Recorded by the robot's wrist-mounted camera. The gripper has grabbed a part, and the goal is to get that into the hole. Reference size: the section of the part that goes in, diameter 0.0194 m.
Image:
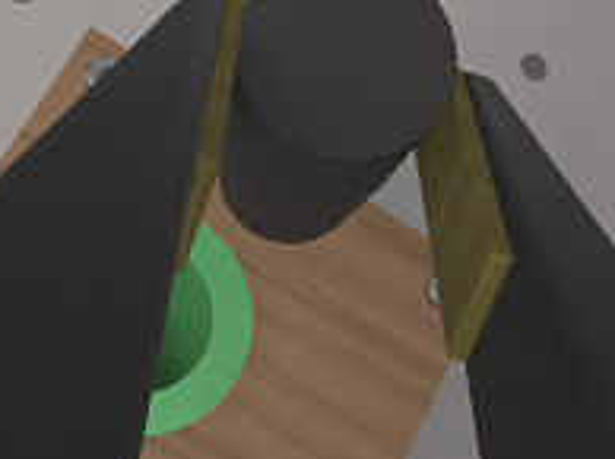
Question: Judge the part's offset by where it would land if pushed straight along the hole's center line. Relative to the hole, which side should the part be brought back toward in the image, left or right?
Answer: Left

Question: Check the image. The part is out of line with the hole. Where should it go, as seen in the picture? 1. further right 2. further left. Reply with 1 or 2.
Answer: 2

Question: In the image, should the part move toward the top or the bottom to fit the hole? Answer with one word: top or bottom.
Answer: bottom

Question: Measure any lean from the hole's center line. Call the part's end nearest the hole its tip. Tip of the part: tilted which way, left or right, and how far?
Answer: 9° to the right
